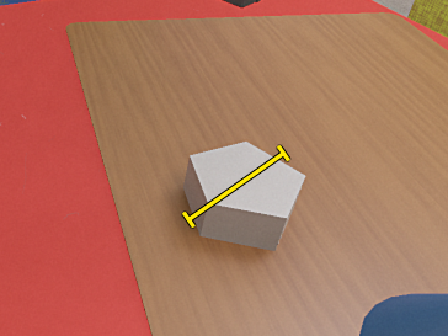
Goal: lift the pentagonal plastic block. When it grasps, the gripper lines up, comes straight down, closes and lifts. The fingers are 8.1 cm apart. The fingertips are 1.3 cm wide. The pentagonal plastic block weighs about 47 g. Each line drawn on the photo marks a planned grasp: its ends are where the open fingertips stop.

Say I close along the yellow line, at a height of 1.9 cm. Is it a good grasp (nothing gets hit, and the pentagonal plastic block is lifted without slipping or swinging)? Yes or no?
Yes
